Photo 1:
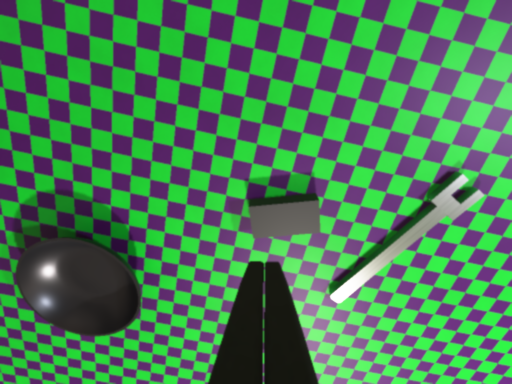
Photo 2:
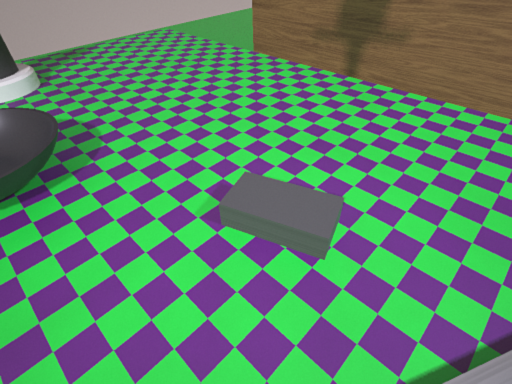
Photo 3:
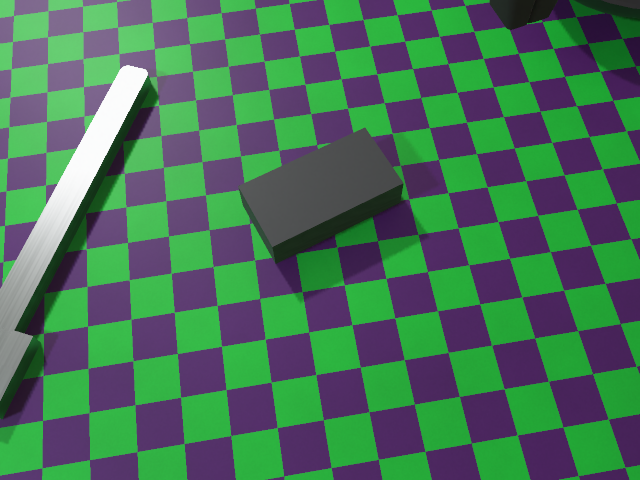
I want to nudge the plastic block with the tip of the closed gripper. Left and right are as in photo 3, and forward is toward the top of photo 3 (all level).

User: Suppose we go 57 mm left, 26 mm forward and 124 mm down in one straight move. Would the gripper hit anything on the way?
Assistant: No
